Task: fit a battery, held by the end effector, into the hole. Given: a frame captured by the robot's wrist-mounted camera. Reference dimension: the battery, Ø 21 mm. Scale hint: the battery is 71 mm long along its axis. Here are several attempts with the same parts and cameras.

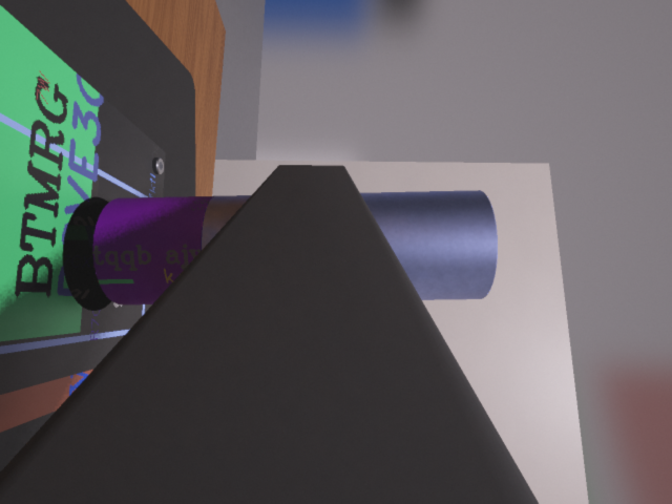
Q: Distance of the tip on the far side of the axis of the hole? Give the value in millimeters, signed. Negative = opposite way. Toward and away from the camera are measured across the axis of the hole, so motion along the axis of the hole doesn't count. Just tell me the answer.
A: +1.9

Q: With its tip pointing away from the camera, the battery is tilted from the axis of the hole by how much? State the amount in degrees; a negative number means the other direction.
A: +1

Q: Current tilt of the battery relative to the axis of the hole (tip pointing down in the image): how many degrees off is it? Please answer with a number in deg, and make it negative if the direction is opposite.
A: +2

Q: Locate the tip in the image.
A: [122, 251]

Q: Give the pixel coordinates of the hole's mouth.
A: [99, 253]

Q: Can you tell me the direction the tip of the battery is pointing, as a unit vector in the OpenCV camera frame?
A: [-1.00, 0.02, 0.02]

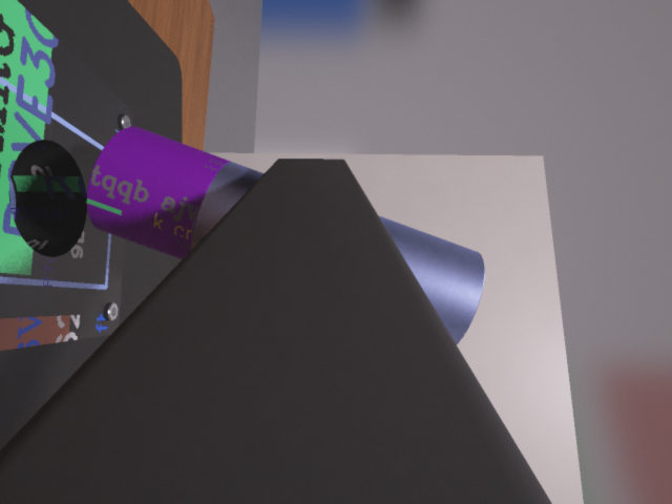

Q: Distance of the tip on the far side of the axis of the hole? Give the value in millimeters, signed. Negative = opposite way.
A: +2.1

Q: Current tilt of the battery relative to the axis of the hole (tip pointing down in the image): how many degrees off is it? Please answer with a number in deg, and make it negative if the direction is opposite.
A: -19

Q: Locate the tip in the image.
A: [120, 179]

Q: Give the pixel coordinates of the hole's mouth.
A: [53, 199]

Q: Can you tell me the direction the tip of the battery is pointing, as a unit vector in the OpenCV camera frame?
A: [-0.94, -0.34, -0.03]
